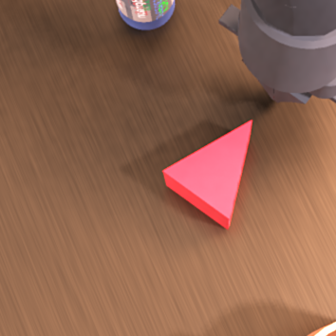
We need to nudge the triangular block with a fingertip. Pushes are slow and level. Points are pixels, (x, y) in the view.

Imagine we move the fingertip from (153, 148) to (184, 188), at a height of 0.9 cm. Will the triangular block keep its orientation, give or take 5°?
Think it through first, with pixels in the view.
In the view, it goes mostly down.
The center of mass is at (214, 177).
The push's line passes left of the center of mass.
Pushing down, left of the center of mass, turns it counterclockwise.
Answer: No
